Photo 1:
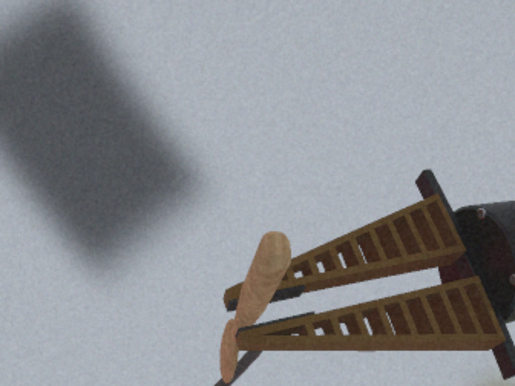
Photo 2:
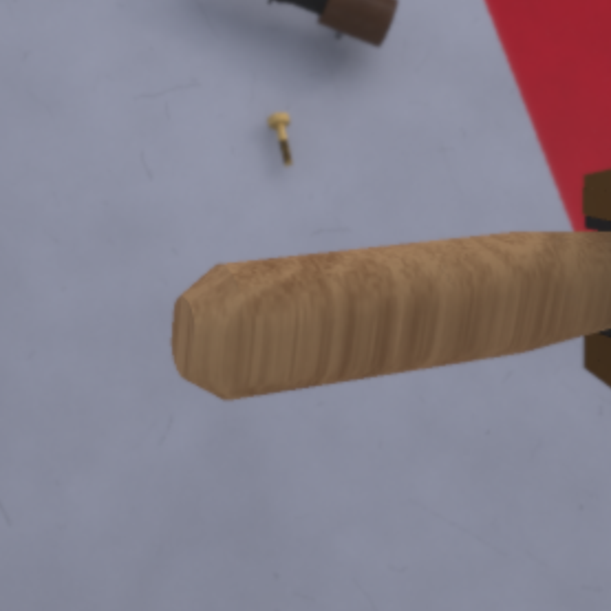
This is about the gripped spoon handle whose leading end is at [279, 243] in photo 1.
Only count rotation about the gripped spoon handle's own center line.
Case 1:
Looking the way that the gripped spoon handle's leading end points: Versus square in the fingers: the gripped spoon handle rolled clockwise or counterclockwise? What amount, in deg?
15.0° counterclockwise

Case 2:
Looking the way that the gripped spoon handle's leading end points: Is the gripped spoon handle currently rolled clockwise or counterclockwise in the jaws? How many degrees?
15.0° counterclockwise
